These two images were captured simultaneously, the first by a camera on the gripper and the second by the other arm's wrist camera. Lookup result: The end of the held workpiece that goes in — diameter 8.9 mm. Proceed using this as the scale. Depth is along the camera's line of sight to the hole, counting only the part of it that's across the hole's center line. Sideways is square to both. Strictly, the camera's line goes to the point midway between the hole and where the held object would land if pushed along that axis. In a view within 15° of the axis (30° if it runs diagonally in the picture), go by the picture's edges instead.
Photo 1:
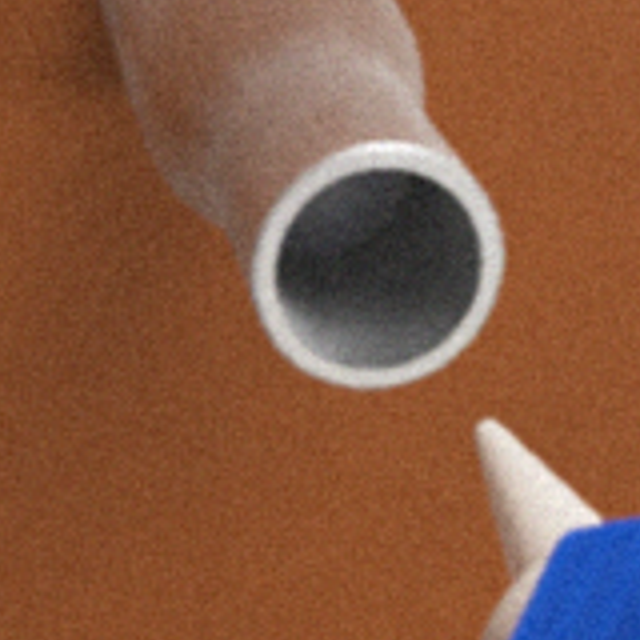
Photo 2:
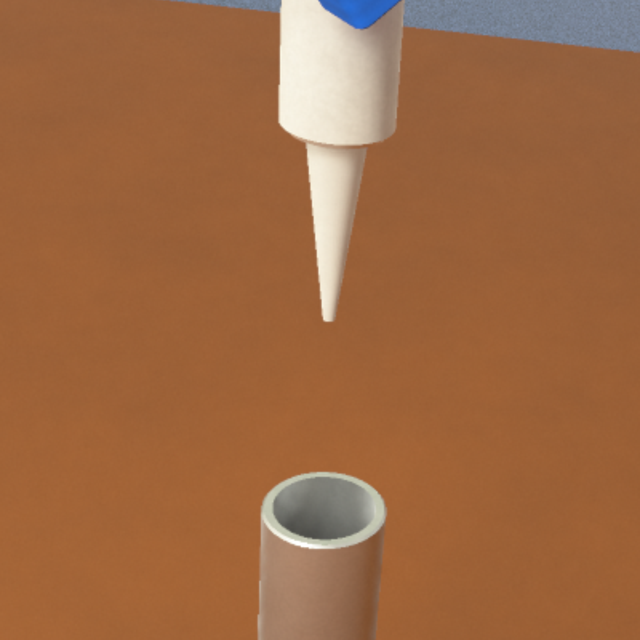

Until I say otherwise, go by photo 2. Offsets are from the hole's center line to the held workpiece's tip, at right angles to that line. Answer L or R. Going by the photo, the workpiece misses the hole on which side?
L
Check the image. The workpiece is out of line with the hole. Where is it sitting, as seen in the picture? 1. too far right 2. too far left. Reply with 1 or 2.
2
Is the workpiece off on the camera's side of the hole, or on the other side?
the camera's side
